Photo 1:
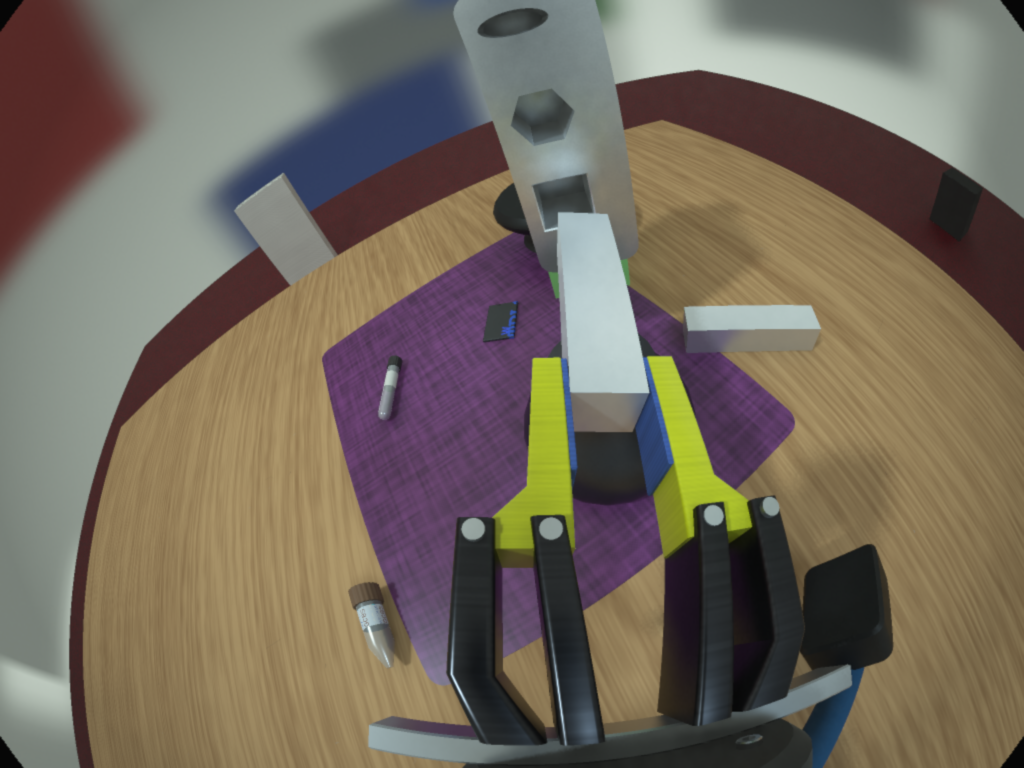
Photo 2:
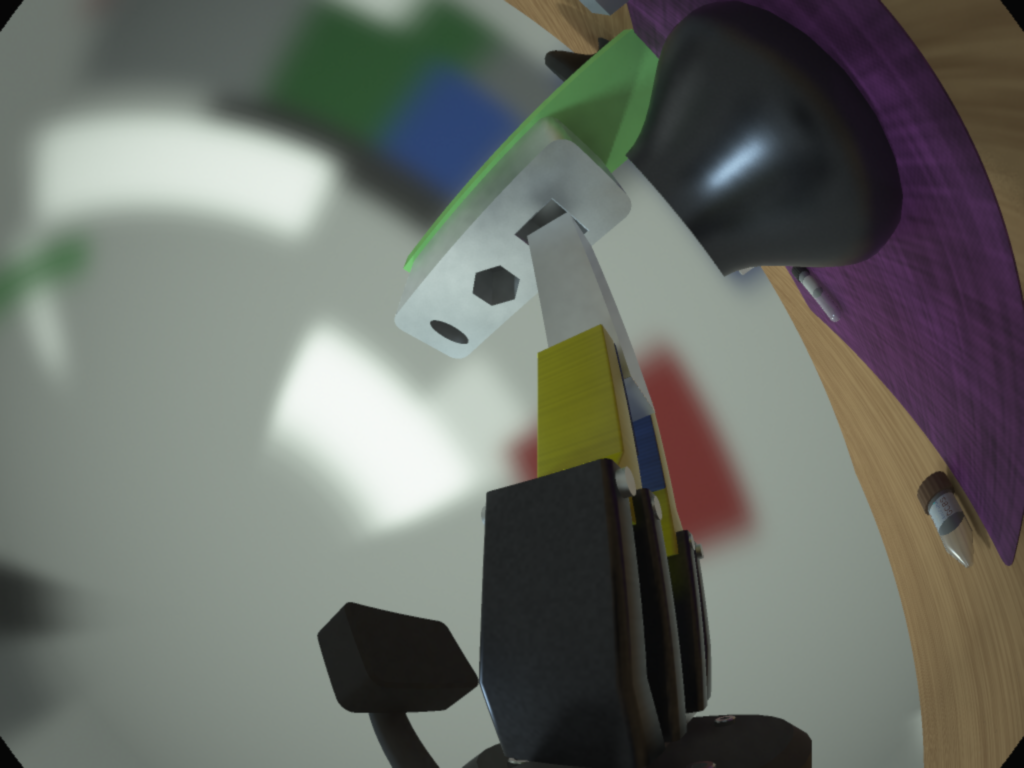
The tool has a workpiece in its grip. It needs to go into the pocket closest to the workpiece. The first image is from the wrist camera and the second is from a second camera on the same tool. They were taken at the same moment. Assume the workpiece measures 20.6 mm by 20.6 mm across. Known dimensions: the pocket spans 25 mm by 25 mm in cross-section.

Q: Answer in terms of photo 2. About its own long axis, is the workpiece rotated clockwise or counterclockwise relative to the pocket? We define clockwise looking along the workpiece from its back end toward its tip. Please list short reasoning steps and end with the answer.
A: Across its tip, its midline runs from (540, 252) to (580, 229)
Matched to the pocket, that would run from (543, 255) to (576, 225)
So it's rolled about 14° clockwise
=> clockwise

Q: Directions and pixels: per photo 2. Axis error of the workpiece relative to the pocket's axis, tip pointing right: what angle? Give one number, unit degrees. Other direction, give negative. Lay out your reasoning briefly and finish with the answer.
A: Tip at (560, 240)
50 mm back along its center line: (583, 314)
If it were straight, that would be at (576, 311)
The difference has a component of 6.3 px right
At about 2.97 px/mm, that's 6.3 / 2.97 = 2.1 mm
Its back end leans asin(2.1 / 50) = 2° that way, so its tip points left
=> -2

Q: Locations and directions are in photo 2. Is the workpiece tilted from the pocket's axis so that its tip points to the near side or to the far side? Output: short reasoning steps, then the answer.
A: If it were straight, the workpiece would be seen about 29° from end-on
It's seen about 31° from end-on
Its back end leans 31 - 29 = 2° to the far side, so its tip points to the near side
=> near side

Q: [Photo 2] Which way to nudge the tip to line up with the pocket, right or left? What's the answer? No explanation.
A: left

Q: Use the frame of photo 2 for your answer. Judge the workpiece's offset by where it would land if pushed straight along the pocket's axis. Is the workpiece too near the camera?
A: Yes

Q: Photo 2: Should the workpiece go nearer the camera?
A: No

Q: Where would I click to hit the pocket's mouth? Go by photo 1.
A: (565, 203)

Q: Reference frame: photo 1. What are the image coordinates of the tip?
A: (581, 233)

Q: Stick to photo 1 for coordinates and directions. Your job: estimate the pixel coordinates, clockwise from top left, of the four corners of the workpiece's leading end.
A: (558, 212), (607, 214), (602, 253), (556, 252)

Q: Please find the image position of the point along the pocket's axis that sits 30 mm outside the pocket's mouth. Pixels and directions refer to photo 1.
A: (573, 235)

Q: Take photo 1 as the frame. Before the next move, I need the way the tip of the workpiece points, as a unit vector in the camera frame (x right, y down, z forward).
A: [0.05, -0.81, 0.58]

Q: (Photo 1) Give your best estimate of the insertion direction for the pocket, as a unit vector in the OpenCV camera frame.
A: [0.00, -0.80, 0.60]

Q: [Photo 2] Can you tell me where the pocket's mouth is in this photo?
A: (552, 232)

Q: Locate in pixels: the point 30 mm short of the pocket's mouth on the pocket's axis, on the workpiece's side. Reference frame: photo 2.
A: (559, 264)

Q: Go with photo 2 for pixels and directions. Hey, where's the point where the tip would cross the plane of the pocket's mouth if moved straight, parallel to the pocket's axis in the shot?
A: (555, 220)

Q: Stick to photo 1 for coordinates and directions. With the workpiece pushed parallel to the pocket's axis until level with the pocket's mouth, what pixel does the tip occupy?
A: (575, 211)

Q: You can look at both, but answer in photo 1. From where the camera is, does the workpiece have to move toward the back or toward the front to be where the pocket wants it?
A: front

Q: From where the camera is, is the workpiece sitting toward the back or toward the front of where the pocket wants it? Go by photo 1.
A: back
